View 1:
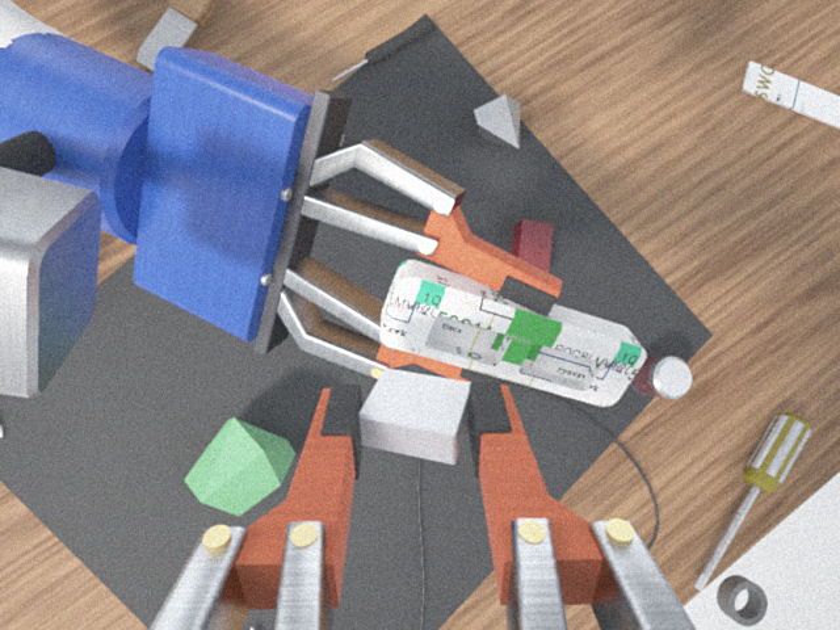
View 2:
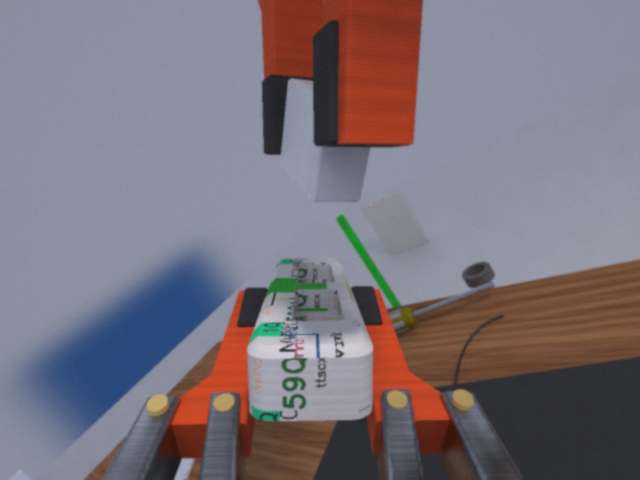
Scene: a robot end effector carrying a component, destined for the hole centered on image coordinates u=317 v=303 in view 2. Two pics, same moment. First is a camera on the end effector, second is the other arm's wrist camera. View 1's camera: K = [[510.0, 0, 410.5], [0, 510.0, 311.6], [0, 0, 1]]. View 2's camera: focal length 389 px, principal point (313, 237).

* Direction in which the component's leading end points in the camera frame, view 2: [-0.13, 0.89, 0.43]

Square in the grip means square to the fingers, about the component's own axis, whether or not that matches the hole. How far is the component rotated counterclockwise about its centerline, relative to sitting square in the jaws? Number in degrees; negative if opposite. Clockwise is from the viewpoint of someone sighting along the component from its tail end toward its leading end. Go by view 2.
0
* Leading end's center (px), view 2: (316, 183)

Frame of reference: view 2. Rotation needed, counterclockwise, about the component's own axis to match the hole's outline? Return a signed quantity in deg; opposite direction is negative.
-20

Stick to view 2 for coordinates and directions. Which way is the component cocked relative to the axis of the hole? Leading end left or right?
Left

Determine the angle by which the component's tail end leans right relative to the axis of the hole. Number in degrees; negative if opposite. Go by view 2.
8
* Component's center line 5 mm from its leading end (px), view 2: (319, 160)
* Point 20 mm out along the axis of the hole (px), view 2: (316, 231)
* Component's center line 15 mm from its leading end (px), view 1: (411, 426)
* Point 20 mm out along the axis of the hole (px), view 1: (476, 376)

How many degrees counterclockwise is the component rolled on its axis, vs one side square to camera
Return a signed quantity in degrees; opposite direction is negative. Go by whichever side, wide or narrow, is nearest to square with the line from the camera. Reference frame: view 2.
23
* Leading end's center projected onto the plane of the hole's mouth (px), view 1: (423, 327)
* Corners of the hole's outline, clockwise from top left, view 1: (437, 314), (513, 336), (497, 367), (423, 346)

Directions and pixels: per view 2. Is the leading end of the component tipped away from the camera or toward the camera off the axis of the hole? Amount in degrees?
17° away

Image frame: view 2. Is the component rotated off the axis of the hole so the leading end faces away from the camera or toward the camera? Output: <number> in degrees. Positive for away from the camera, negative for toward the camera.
17

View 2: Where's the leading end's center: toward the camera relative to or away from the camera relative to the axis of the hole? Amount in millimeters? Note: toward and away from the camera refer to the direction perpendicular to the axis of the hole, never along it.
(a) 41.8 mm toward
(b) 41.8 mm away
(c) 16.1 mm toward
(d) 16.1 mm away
c

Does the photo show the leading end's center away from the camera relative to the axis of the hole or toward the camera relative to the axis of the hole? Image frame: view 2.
Toward
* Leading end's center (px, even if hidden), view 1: (428, 389)
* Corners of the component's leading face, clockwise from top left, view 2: (282, 167), (317, 168), (356, 202), (314, 202)
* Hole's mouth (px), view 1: (468, 341)
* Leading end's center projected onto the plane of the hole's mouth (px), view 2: (317, 325)

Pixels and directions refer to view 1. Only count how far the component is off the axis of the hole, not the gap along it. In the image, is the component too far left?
Yes

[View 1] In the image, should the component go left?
No

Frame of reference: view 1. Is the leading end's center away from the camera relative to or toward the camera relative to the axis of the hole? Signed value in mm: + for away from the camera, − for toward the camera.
-8.0

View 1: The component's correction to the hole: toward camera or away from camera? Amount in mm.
Away from camera, 8.0 mm.
